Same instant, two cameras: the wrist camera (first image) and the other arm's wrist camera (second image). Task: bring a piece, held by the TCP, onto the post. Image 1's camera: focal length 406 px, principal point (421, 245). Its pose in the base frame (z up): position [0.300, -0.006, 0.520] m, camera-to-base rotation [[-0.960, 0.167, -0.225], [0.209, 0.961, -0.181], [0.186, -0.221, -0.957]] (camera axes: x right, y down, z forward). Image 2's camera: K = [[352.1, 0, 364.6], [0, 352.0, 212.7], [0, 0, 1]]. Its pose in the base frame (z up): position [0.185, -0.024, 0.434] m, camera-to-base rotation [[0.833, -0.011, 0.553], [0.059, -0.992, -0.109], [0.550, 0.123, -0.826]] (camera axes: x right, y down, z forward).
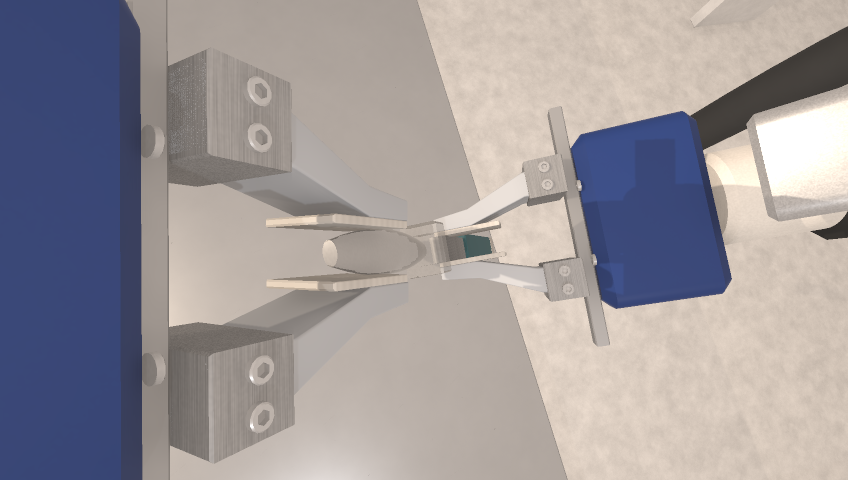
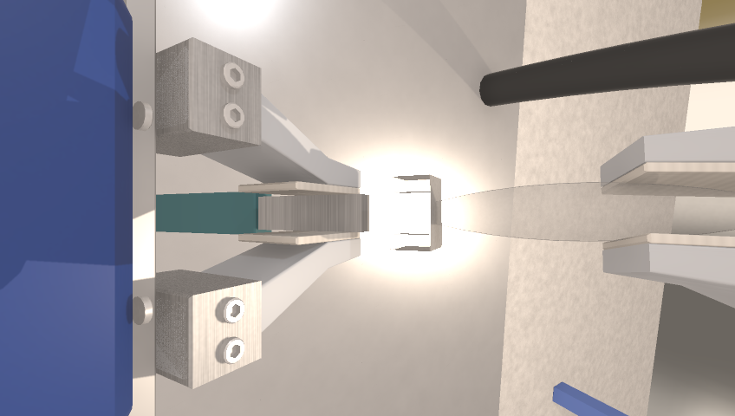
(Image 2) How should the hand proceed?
It's lined up and straight, so push it straight on.

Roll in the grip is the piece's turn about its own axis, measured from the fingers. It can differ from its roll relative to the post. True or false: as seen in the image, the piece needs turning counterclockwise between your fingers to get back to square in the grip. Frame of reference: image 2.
False

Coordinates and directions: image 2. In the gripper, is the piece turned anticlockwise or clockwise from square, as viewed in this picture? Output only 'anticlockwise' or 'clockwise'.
anticlockwise
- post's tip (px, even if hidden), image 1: (437, 249)
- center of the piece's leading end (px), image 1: (430, 249)
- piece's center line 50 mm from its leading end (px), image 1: (384, 251)
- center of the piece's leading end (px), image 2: (397, 213)
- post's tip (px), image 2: (365, 213)
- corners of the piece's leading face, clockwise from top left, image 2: (388, 176), (405, 180), (405, 245), (388, 250)
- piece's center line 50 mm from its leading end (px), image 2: (579, 211)
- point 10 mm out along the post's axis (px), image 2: (394, 213)
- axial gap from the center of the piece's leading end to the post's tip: 11.1 mm
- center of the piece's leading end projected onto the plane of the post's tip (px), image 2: (366, 213)
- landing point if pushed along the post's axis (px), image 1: (437, 249)

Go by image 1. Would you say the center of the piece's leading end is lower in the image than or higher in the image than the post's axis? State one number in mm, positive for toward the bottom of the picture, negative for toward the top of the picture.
0.0
